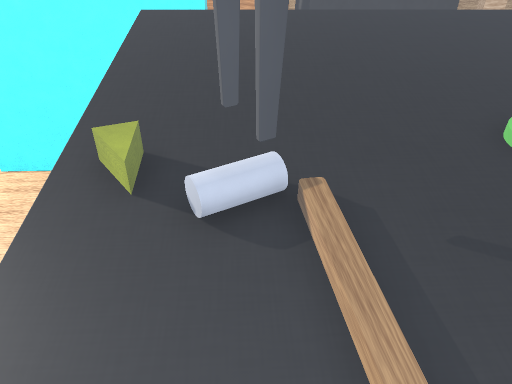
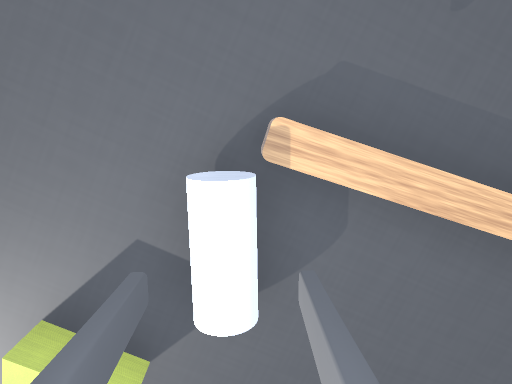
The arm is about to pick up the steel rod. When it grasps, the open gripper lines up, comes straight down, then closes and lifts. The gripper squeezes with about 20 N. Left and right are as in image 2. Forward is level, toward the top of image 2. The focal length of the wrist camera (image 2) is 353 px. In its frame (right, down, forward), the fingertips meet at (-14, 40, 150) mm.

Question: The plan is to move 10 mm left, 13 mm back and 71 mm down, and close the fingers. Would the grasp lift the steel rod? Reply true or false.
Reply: true

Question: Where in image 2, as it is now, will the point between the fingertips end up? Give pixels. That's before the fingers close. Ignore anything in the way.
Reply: (215, 254)

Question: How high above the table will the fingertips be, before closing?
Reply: 19 mm

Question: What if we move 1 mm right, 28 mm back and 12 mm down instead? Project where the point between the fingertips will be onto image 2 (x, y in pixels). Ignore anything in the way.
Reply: (227, 330)

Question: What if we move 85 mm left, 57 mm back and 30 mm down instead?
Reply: (70, 361)
